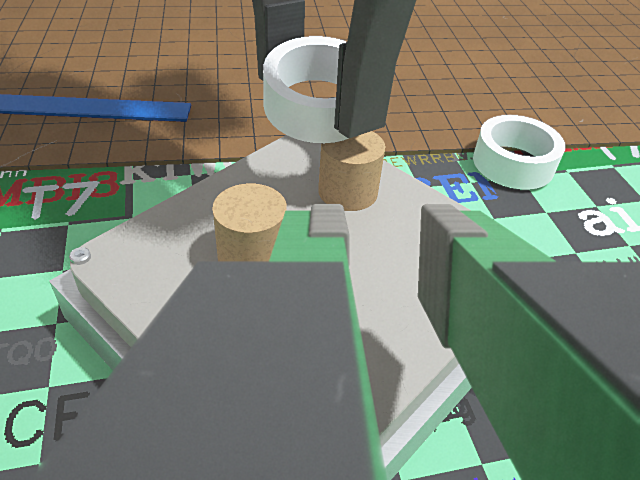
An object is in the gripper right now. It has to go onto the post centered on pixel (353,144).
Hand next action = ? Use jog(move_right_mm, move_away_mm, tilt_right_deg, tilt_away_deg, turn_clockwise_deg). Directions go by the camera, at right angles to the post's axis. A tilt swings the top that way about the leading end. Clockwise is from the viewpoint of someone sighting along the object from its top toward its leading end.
jog(14.4, -16.2, -1, 8, 0)
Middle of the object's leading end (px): (318, 106)
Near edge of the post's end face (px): (352, 163)
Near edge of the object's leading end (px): (313, 143)
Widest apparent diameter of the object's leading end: 108 px
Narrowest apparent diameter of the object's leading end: 71 px
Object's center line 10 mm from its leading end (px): (319, 84)
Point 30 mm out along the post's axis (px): (361, 70)
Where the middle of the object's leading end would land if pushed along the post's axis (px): (317, 117)
